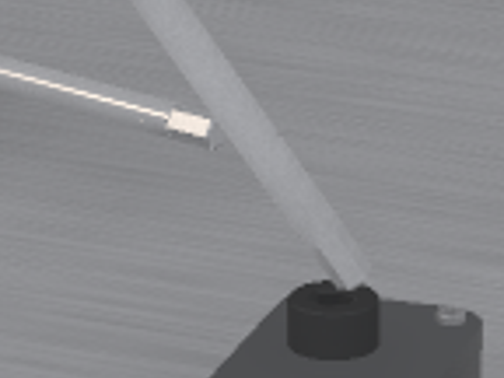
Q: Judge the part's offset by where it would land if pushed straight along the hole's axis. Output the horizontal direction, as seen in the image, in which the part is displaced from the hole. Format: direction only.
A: right

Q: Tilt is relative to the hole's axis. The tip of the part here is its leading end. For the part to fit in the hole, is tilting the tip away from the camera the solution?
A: No

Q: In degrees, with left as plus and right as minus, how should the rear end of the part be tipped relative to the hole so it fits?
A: -31°

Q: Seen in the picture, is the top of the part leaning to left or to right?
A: left

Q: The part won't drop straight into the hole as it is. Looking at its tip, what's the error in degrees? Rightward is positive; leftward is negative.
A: +31°
